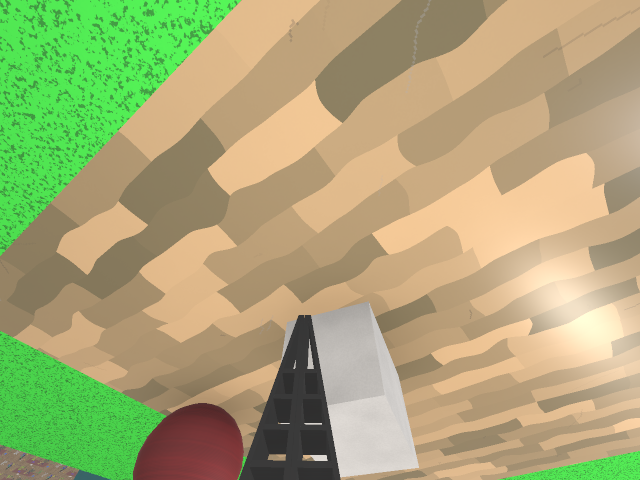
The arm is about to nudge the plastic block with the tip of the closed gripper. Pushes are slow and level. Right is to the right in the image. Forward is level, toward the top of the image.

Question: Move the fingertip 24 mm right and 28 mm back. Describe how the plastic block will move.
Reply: It slides, and turns clockwise by about 10° (seen from above).

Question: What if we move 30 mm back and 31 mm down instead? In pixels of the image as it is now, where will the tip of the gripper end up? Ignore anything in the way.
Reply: [309, 318]

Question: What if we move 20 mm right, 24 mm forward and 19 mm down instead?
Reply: [349, 257]
